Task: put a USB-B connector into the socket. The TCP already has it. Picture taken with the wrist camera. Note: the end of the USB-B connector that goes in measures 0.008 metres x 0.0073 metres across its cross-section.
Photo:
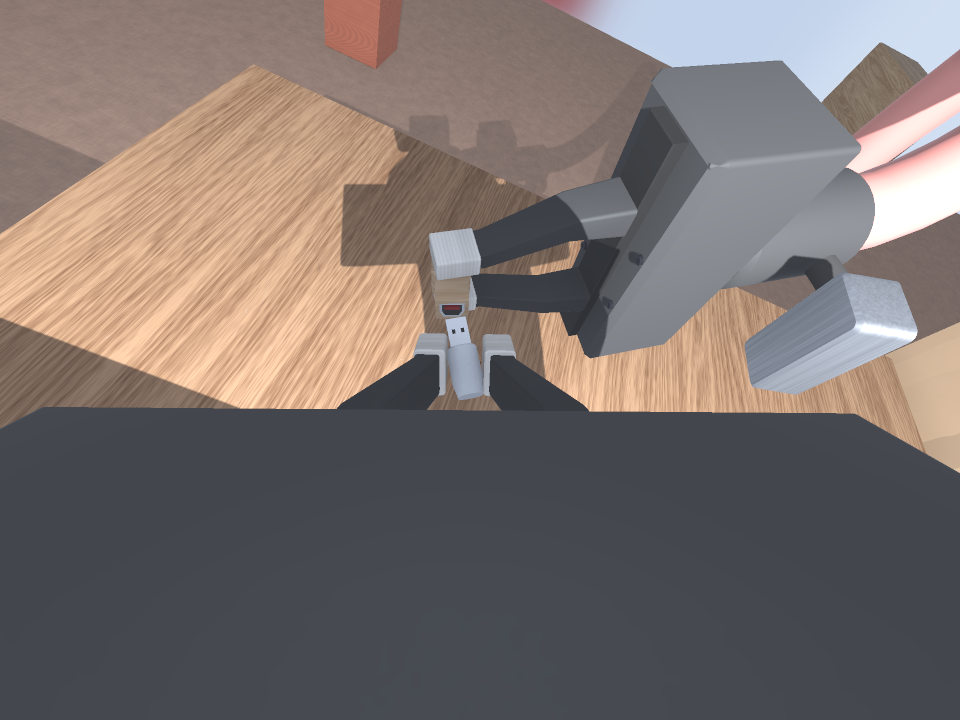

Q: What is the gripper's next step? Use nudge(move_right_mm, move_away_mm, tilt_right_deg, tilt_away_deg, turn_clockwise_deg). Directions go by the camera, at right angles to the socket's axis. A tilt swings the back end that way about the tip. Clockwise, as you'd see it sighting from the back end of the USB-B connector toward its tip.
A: nudge(-1.3, 7.5, -9, -9, 2)
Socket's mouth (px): (452, 310)
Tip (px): (455, 321)
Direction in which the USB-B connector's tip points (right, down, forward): [-0.20, -0.94, 0.27]
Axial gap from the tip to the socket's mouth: 10.0 mm
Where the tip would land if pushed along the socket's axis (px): (454, 300)
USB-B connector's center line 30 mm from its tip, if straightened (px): (457, 390)
